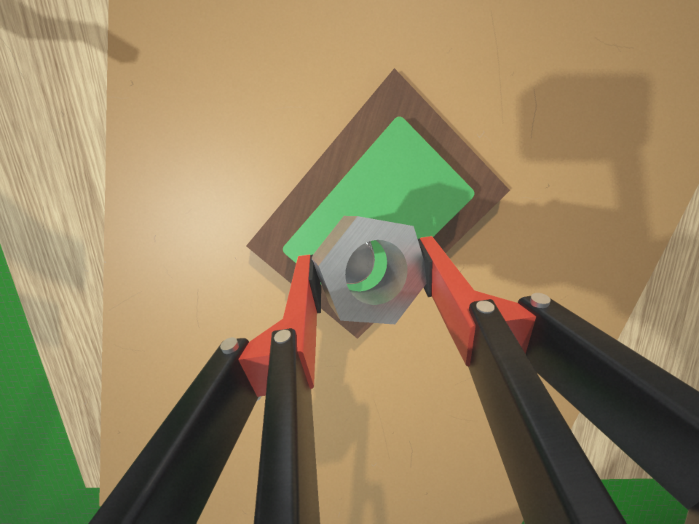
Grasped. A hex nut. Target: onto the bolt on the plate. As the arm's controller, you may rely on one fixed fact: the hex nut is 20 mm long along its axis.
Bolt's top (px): (350, 261)
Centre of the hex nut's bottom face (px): (360, 264)
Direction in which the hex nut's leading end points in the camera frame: [-0.26, -0.15, 0.95]
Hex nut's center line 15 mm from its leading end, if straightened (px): (361, 274)
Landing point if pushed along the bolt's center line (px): (360, 257)
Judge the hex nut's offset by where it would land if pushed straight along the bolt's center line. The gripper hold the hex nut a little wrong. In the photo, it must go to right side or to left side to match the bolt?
Left side
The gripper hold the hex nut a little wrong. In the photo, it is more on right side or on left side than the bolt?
Right side
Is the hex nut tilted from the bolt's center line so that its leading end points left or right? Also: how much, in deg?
16° left
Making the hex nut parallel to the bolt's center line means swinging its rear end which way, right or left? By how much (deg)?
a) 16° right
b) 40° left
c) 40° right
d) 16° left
d
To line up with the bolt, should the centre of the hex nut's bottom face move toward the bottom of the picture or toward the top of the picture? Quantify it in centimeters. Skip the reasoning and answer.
0.19 cm down
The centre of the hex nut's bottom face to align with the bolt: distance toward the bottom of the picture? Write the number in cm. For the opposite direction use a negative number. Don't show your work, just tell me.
+0.19
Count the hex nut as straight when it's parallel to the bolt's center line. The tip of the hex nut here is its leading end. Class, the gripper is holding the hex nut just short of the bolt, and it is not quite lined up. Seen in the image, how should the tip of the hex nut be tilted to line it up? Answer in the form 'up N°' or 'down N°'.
up 6°
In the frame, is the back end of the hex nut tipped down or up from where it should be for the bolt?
up
